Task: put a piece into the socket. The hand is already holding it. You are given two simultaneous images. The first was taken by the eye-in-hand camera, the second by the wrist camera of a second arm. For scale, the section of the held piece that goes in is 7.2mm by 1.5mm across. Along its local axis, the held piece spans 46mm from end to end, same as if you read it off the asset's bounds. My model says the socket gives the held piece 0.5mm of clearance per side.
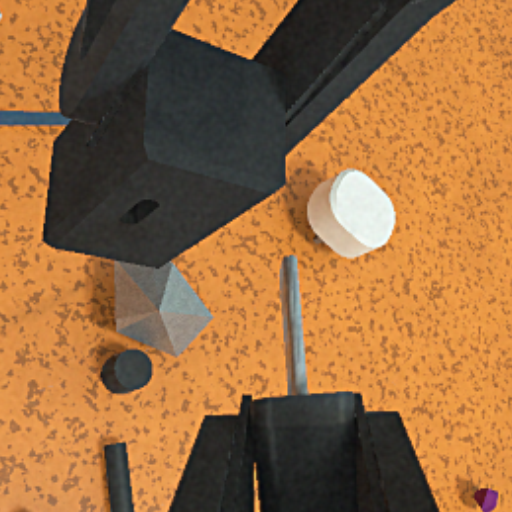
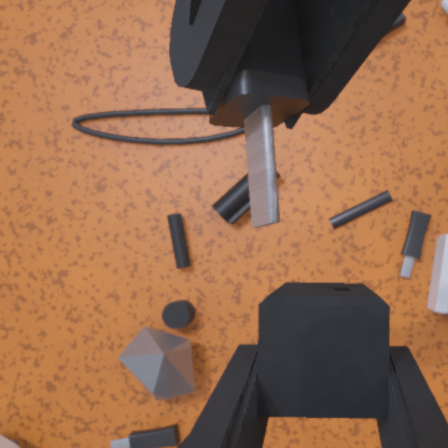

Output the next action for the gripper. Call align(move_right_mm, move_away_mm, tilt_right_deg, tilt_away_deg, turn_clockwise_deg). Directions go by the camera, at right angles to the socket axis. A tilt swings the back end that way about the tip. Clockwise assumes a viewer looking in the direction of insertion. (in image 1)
align(-17.2, 9.2, -4, -3, 30)
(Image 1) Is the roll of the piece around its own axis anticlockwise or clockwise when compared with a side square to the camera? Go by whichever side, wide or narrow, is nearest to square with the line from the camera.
clockwise
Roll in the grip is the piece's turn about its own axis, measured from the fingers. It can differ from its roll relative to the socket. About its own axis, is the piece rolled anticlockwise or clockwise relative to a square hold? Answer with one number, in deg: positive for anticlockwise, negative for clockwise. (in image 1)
-5
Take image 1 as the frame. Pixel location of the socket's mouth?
(139, 212)
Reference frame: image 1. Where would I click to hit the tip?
(287, 264)
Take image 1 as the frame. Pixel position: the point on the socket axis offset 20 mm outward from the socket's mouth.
(127, 375)
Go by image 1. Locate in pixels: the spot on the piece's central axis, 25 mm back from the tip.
(306, 504)
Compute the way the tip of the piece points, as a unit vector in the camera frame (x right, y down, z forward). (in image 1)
[-0.09, -0.95, 0.29]
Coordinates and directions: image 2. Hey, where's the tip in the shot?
(265, 225)
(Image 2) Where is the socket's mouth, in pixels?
(342, 289)
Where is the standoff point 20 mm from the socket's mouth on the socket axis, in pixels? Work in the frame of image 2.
(343, 168)
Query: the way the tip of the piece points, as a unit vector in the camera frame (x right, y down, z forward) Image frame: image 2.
[0.08, 1.00, -0.02]
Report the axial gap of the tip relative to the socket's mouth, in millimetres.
9.5 mm
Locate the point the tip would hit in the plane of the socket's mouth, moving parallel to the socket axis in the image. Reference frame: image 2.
(264, 297)
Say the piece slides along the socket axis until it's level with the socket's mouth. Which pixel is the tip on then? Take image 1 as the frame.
(287, 185)
